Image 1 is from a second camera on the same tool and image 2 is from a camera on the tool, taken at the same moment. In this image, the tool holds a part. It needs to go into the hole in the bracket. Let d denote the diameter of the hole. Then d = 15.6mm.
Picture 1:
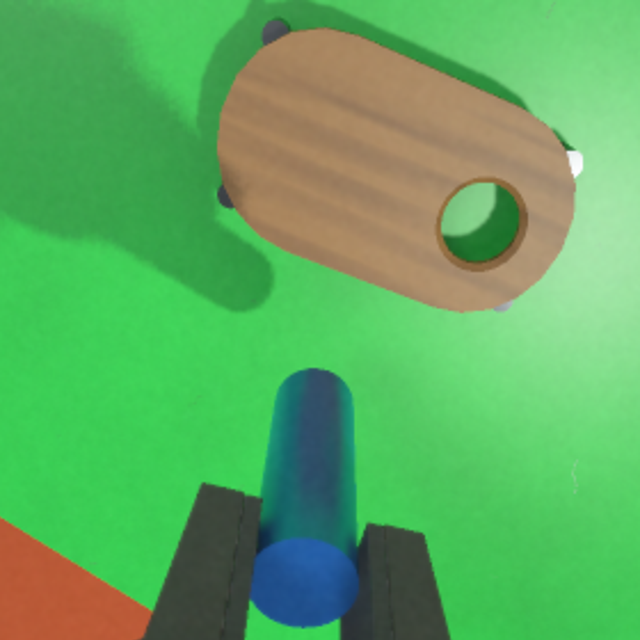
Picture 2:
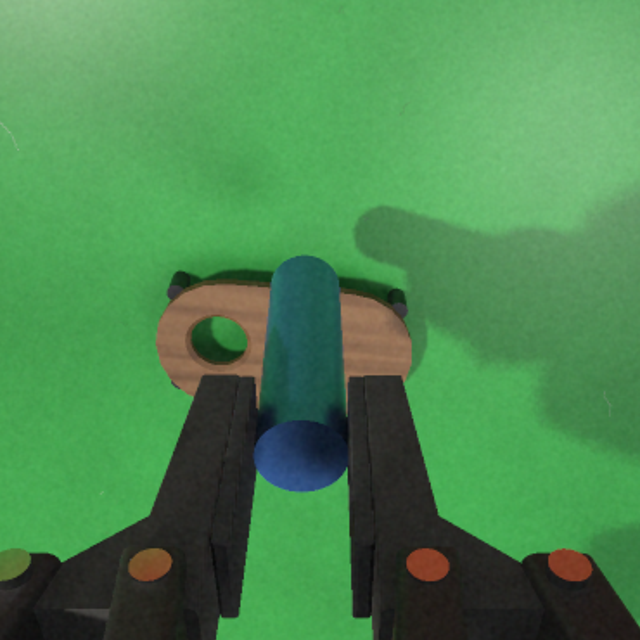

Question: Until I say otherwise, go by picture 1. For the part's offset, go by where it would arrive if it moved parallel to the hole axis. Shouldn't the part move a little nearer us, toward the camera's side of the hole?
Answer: Yes
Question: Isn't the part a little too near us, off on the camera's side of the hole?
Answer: No
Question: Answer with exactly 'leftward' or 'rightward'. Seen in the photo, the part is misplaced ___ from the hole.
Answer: leftward
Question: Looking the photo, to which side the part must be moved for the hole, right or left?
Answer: Right
